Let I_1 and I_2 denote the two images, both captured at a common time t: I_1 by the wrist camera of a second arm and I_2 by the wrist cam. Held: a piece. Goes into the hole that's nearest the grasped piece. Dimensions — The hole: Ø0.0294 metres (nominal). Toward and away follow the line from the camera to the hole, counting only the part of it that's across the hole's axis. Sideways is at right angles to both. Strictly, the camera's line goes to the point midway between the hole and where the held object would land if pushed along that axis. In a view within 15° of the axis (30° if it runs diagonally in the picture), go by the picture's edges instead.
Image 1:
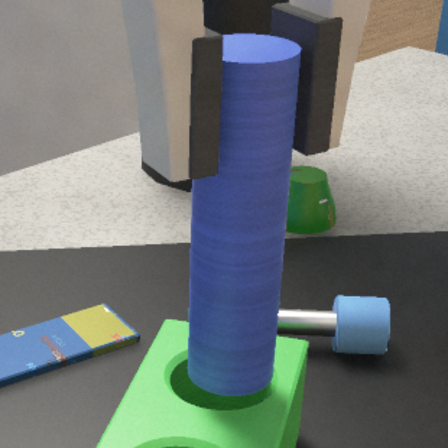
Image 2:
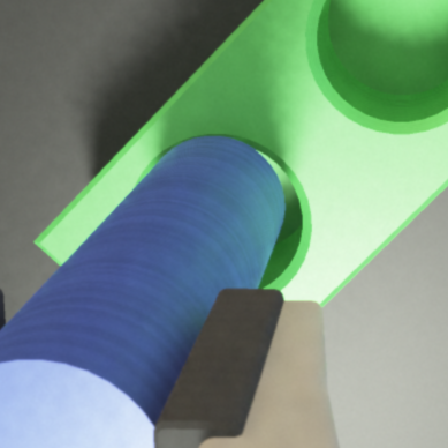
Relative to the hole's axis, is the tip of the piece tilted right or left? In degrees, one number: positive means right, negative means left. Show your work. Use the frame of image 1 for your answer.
Tip at (230, 370)
50 mm back along its center line: (239, 208)
If it were straight, that would be at (239, 208)
The difference has a component of 0.1 px left
At about 3.98 px/mm, that's 0.1 / 3.98 = 0.0 mm
Its back end leans asin(0.0 / 50) = 0° that way
Answer: 0

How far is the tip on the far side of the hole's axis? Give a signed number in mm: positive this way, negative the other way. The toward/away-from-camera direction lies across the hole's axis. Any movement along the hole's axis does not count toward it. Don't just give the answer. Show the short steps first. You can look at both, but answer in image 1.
Image 1: tip at (230, 370), hole at (220, 375)
Image 2: tip at (215, 203), hole at (219, 223)
Let g be the gap along the axis, d the offset away from image 1's camera, and s the offset to the right in image 1
s ≈ 2.6 mm
In image 1 it looks 1.6 mm out along the axis: 0.82 g + 0.58 d = 1.6
In image 2 it looks -2.6 mm out along the axis: 0.34 g + 0.94 d - 0.05 s = -2.6
Solving: g = 5.1 mm, d = -4.5 mm
Answer: -4.5

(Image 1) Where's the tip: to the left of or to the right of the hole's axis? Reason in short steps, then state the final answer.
Tip at (230, 370), hole at (220, 375)
Gap along the axis ≈ 5.1 mm
Pushed straight in, it lands at (229, 385)
Its miss has a component of 9.2 px right
Scale that way ≈ 3.5 px/mm
Offset = 9.2 / 3.5 = 2.6 mm
Answer: Right

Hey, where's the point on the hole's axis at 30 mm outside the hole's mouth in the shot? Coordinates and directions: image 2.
(185, 283)

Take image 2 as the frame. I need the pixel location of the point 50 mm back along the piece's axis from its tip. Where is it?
(146, 314)

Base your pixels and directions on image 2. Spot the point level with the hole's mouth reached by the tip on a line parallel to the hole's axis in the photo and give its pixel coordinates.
(220, 195)
